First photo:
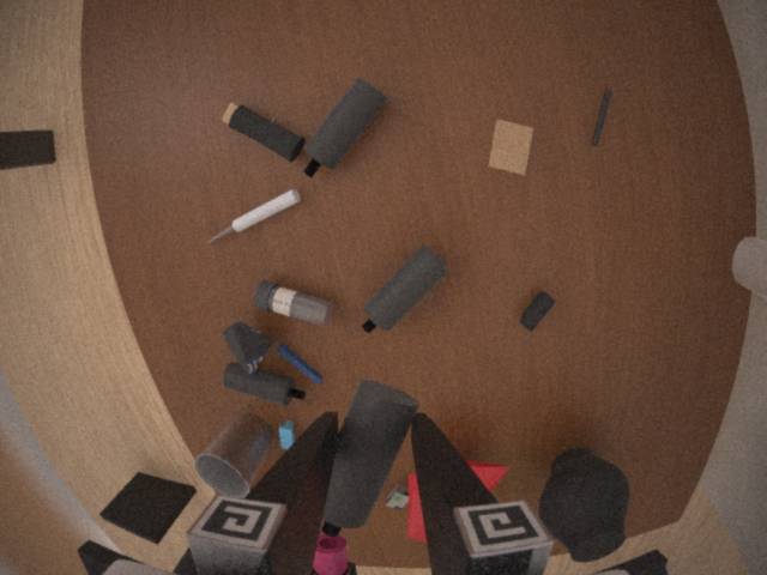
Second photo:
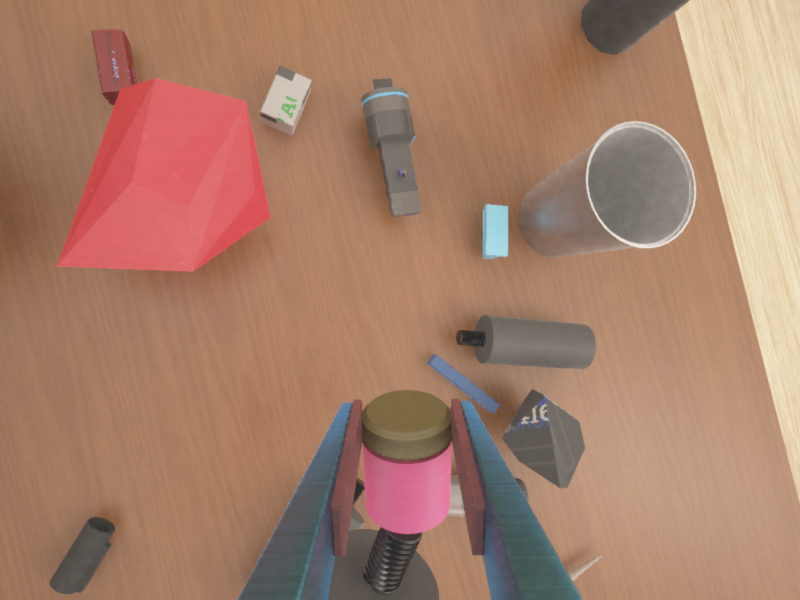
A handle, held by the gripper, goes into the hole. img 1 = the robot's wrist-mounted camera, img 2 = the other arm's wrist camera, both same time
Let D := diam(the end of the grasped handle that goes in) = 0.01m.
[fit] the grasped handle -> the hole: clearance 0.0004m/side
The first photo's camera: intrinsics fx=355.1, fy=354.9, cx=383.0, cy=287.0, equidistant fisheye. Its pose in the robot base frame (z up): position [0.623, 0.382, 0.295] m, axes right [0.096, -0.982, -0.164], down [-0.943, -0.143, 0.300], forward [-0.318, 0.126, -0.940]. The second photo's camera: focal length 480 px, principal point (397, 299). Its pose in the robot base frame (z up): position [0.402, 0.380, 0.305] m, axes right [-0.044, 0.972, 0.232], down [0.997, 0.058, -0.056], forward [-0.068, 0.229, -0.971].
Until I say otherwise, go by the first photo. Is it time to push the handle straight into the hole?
Not yet. Swing the handle's back end 20.4° left and 3.9° to the far side, pivoting on its leading end. Shift the handle 1.1 mm left and 0.8 mm to the near side. Then slide it straight in.
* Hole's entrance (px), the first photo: (328, 543)
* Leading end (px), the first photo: (330, 531)
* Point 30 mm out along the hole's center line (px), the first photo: (325, 499)
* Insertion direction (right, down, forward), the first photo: [-0.01, 1.00, -0.05]
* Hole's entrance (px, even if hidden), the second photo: (407, 501)
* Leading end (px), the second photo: (403, 525)
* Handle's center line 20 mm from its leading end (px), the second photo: (376, 588)
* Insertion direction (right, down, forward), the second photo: [-0.02, -0.95, -0.31]
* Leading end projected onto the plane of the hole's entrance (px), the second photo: (403, 498)
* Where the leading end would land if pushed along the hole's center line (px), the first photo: (330, 542)
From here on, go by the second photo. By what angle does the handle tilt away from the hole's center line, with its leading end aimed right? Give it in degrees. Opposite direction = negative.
+20.6
